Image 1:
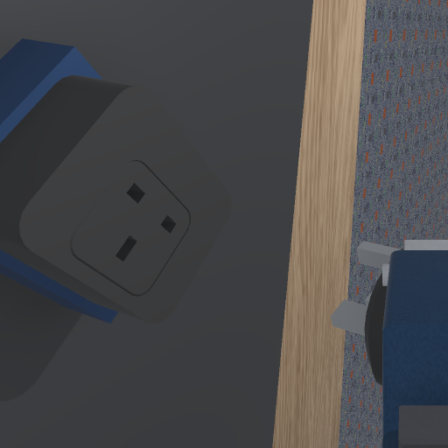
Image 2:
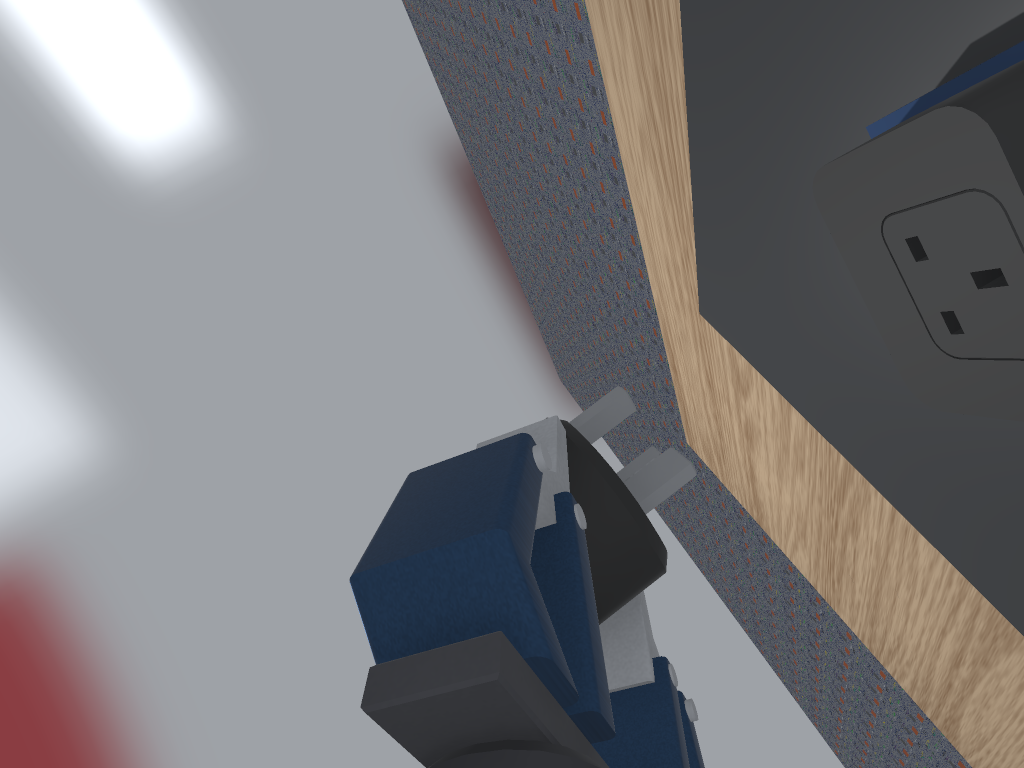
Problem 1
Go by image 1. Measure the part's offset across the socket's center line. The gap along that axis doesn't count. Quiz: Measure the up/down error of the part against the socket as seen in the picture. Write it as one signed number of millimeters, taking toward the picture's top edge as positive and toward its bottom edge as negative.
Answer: -1.6 mm
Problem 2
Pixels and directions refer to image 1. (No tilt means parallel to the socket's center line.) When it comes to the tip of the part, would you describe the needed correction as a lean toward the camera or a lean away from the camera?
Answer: Toward
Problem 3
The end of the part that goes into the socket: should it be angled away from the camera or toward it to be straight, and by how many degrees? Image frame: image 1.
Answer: Toward the camera, 7°
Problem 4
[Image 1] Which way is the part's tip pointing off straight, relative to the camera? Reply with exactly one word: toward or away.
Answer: away
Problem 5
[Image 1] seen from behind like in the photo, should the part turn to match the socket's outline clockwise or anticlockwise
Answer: anticlockwise
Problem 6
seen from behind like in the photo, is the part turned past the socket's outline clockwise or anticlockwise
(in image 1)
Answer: clockwise
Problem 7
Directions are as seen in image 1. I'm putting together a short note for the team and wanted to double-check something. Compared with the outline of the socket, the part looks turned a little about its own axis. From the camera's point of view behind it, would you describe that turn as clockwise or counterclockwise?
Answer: Clockwise
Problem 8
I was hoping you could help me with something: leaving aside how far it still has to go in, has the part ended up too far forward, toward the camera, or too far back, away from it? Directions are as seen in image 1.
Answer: back
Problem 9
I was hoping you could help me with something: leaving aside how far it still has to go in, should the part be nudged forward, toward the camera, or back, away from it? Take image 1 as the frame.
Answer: forward
